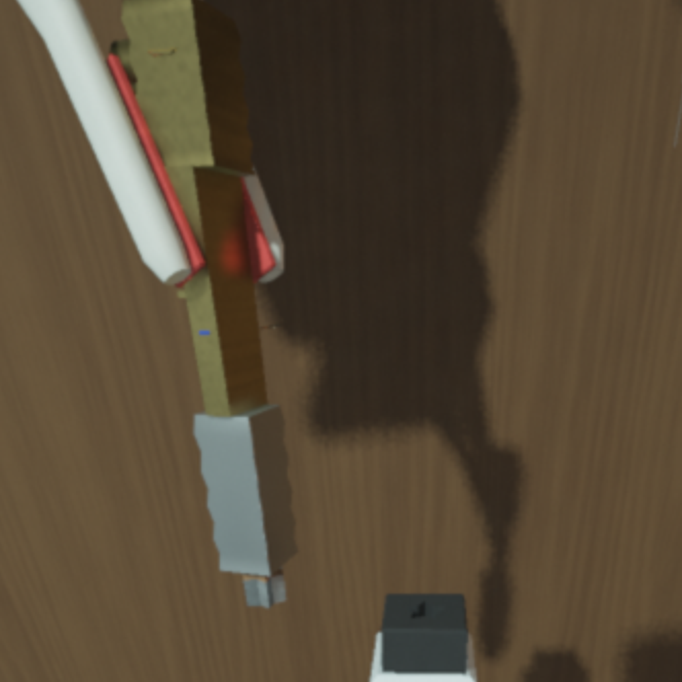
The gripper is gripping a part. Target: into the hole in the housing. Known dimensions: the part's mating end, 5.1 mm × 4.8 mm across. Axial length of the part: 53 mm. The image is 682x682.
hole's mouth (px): (424, 610)
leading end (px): (266, 601)
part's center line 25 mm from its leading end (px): (235, 388)
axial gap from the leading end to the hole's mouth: 3 mm
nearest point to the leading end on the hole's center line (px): (425, 592)
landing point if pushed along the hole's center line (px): (268, 619)

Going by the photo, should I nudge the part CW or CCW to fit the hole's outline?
Nudge it 14° CCW.

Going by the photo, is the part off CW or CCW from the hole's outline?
It's off 14° CW.

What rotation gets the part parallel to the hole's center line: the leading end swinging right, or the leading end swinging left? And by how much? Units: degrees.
0 degrees
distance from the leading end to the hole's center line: 21 mm
